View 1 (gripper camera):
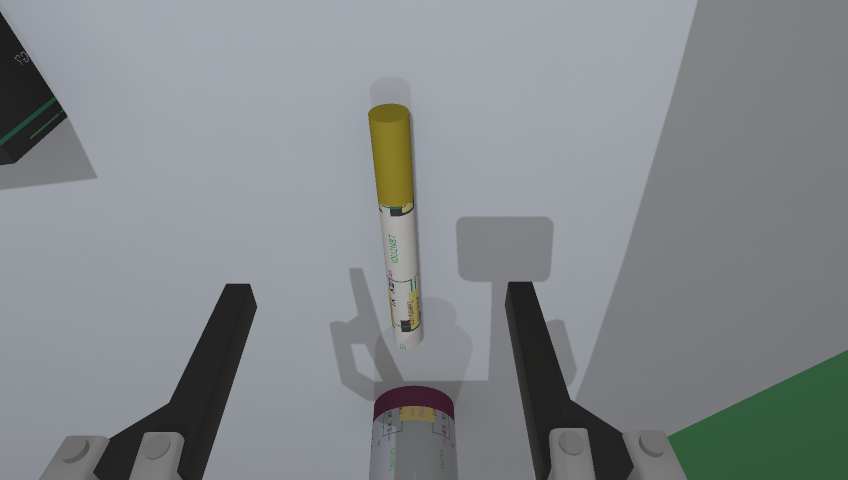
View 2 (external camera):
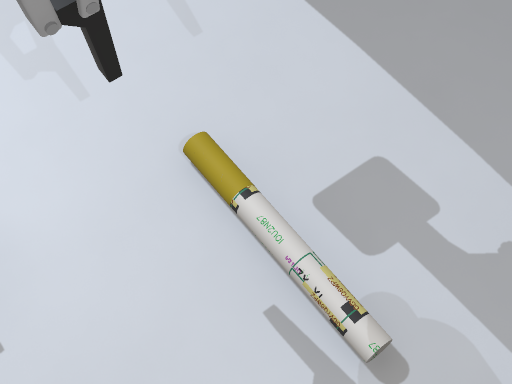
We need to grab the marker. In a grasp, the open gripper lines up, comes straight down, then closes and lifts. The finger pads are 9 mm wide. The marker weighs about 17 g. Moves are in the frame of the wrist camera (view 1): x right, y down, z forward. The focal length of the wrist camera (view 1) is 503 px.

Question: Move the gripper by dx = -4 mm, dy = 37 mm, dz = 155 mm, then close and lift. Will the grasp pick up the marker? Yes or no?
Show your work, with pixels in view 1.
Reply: Open fingertips: [340, 331] and [455, 330]
Their height above the table: 8 mm
Way in: clear.
The fingers overlap it by 8 mm from their tips.
Width at the pads: 15 mm
Once gripped, the pads press on it head-on.
Weight: about 17 g
Center of mass: [399, 246], 64 mm horizontally from the middle of where it's gripped
The pads can hold that.
Answer: Yes

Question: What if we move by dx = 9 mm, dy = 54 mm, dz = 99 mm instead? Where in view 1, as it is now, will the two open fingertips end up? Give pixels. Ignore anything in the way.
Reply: [347, 390] and [490, 388]

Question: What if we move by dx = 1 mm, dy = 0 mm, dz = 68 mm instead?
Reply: [314, 276] and [479, 275]

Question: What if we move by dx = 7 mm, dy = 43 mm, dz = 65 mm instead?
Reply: [329, 387] and [497, 386]

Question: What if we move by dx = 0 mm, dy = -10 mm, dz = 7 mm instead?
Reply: [263, 254] and [501, 253]

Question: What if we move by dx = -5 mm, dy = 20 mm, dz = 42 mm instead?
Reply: [280, 340] and [471, 338]

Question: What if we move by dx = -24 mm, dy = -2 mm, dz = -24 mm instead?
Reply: [99, 299] and [409, 297]

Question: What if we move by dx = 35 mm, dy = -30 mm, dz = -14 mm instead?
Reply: [386, 172] and [668, 171]

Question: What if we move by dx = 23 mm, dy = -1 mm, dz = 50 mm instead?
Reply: [365, 277] and [546, 275]
